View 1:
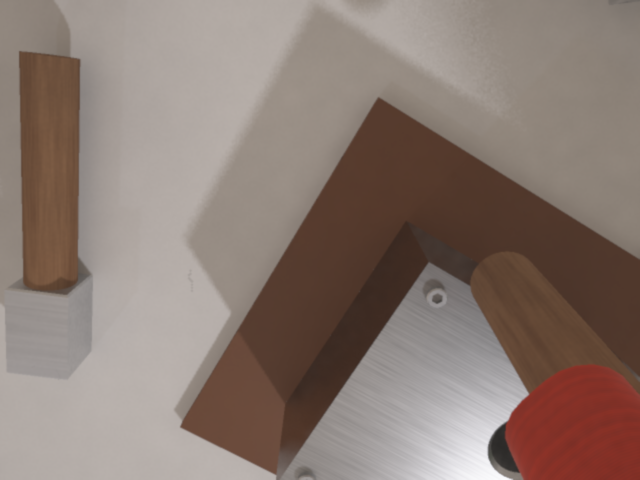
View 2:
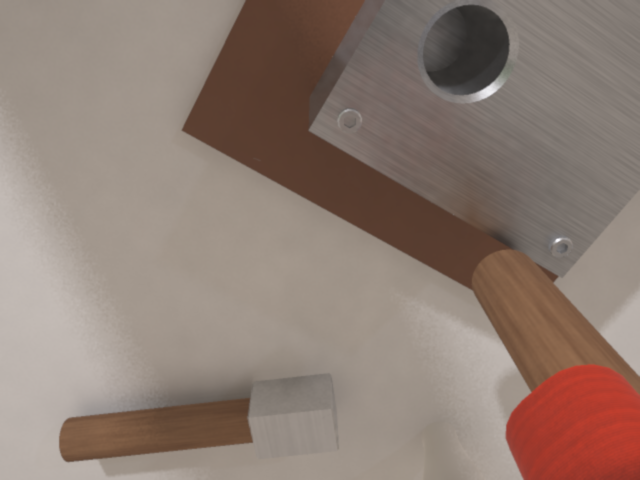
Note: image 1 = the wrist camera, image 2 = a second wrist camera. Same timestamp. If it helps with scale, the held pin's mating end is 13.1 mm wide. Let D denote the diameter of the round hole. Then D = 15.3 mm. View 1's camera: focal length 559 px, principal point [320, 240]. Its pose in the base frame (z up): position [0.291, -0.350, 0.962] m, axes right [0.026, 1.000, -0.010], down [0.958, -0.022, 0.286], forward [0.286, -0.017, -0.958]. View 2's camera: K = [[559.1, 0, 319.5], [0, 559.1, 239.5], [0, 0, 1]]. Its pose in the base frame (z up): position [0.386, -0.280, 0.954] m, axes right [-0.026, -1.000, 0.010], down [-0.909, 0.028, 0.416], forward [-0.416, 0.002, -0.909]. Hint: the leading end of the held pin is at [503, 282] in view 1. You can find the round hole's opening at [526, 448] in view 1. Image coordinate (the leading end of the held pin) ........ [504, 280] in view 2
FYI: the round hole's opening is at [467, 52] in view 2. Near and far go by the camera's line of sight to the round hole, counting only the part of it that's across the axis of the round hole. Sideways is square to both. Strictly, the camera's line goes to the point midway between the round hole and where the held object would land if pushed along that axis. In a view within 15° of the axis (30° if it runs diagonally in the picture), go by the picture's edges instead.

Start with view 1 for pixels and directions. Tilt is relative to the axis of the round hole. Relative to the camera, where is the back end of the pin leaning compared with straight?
Away from the camera

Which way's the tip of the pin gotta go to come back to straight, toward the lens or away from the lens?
Away

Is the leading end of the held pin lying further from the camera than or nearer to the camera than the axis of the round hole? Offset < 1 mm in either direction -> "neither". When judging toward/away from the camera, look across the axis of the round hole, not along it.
nearer

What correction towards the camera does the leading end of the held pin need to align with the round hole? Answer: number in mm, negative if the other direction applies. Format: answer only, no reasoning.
-41.4
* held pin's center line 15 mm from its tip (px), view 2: [531, 316]
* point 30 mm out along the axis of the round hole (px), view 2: [527, 78]
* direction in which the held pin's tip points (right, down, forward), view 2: [0.00, -0.35, 0.94]
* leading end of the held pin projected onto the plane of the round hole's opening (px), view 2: [497, 268]
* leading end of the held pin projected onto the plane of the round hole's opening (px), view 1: [495, 273]

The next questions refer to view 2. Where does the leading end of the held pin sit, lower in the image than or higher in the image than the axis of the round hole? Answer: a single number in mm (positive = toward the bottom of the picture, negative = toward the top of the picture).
42.6

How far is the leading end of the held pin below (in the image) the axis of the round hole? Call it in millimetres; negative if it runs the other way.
42.6

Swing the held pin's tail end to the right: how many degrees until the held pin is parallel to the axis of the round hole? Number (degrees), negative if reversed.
1
